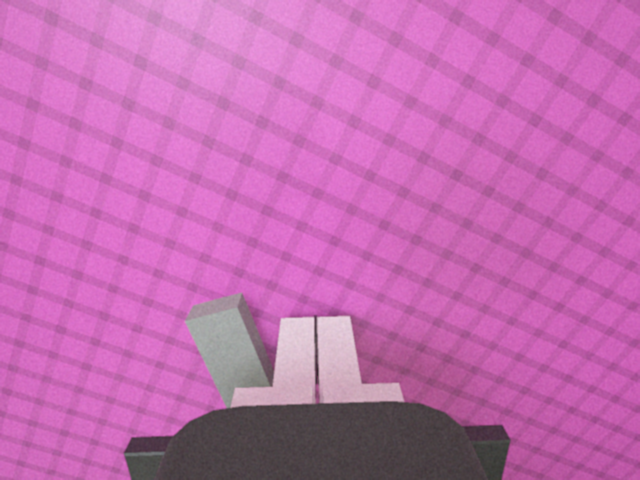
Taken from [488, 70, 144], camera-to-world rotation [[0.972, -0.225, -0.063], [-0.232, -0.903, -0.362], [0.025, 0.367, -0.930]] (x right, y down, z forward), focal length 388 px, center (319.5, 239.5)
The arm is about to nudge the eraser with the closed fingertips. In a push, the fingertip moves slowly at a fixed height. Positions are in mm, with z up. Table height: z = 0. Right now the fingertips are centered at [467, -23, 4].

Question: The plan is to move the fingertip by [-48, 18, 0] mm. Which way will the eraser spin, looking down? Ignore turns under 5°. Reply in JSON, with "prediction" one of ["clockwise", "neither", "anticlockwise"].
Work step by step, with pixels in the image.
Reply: The push goes from [315, 328] to [194, 317].
In the image, it goes mostly left.
The center of mass is at [237, 359].
The push's line passes above the center of mass.
Pushing left, above the center of mass, turns it counterclockwise.
Answer: {"prediction": "anticlockwise"}

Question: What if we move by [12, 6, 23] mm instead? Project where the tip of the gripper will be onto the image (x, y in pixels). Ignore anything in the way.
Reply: [344, 345]
